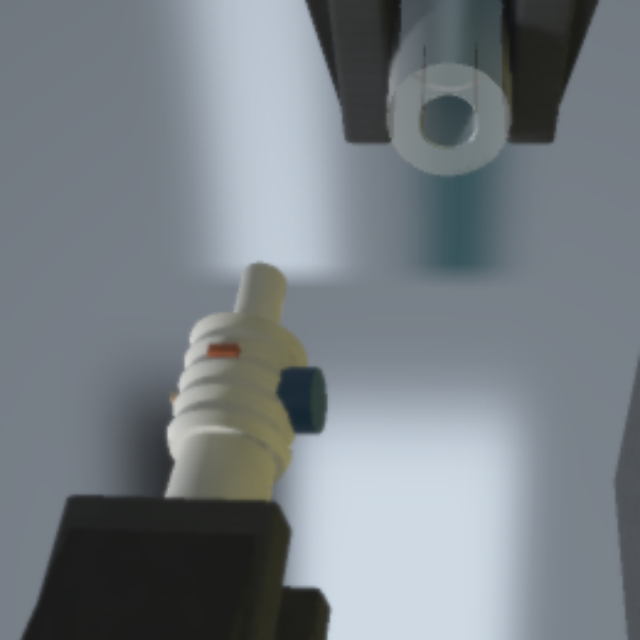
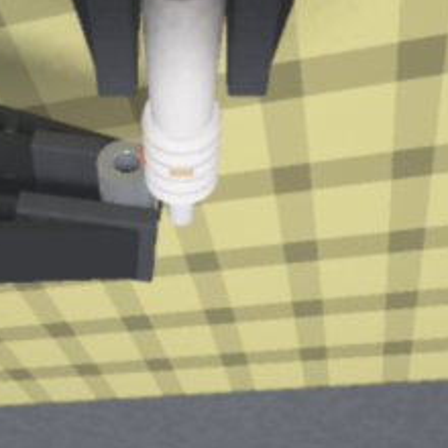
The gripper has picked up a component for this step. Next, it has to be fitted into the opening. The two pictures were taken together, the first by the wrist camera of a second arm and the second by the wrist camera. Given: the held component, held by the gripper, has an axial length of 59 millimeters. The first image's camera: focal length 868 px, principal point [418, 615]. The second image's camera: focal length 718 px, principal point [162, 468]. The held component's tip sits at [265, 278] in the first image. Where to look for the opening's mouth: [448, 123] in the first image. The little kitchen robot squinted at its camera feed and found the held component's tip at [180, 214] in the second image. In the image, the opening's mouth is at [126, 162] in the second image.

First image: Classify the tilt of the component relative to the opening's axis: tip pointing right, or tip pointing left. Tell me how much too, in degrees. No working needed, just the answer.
3° right
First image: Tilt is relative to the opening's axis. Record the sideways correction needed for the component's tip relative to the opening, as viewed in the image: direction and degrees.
Left, 3°
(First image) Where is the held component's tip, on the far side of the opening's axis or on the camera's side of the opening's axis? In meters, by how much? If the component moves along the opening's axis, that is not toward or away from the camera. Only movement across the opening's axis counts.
0.017 m to the far side
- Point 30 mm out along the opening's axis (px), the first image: [442, 356]
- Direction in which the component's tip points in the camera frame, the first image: [0.09, -0.92, 0.38]
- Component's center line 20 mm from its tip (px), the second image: [181, 133]
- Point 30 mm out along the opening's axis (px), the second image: [116, 27]
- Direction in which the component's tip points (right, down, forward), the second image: [0.02, 0.33, 0.94]
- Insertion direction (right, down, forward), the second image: [0.02, 0.39, 0.92]
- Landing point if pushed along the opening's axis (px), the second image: [180, 243]
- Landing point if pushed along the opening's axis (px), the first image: [272, 225]
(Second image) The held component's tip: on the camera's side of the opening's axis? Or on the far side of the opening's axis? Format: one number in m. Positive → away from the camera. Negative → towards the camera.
-0.022
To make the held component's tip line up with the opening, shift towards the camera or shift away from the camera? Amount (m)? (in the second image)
0.022 m away
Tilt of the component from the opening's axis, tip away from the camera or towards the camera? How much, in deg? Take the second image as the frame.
4° away
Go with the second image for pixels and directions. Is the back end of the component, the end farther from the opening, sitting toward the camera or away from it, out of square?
Toward the camera
